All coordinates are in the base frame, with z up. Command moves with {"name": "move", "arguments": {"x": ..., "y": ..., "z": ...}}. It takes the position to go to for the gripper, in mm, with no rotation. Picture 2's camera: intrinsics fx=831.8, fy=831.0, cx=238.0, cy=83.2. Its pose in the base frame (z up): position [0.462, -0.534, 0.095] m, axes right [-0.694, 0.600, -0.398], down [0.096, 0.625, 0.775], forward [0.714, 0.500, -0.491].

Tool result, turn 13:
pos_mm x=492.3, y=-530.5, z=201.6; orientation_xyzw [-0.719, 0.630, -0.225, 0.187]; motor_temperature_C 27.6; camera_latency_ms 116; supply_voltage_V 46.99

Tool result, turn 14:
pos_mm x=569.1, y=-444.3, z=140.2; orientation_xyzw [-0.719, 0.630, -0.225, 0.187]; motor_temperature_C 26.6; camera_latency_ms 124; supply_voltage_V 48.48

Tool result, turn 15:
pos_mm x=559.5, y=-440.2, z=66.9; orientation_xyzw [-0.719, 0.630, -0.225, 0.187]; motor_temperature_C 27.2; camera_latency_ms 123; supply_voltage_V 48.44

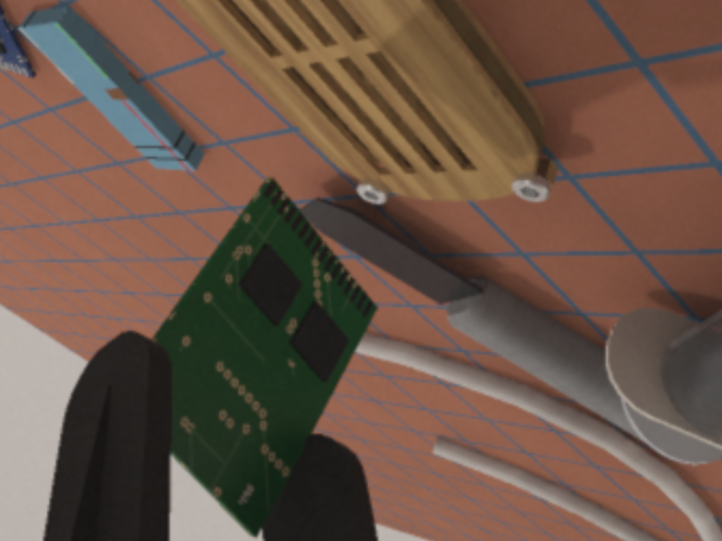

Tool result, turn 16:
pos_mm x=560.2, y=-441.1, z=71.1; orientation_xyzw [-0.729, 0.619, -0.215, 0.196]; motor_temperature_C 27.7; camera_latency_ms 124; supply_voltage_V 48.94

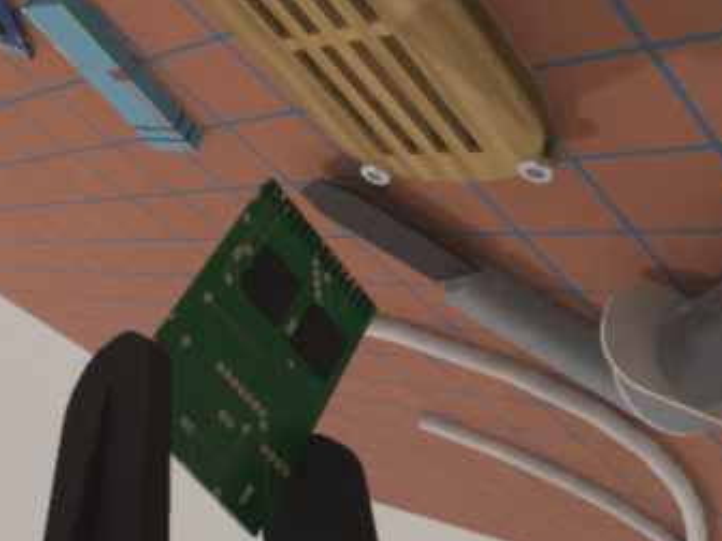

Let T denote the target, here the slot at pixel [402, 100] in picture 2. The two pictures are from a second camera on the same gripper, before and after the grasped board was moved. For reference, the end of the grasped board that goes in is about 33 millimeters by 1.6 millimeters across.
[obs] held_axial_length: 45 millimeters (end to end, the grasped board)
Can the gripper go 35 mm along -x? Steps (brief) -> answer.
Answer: Now at x=560.2, y=-441.1, z=71.1
Move by x=-35.0, y=0.0, z=0.0
x: 560.2 - 35.0 = 525.2
y: -441.1 + 0.0 = -441.1
z: 71.1 + 0.0 = 71.1
So: {"name": "move", "arguments": {"x": 525.2, "y": -441.1, "z": 71.1}}

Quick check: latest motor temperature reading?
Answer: 27.7 C

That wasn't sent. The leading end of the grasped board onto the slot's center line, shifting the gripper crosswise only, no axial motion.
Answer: {"name": "move", "arguments": {"x": 553.9, "y": -442.4, "z": 71.1}}

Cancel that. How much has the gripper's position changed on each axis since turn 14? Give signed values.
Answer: x=-8.9, y=3.2, z=-69.1
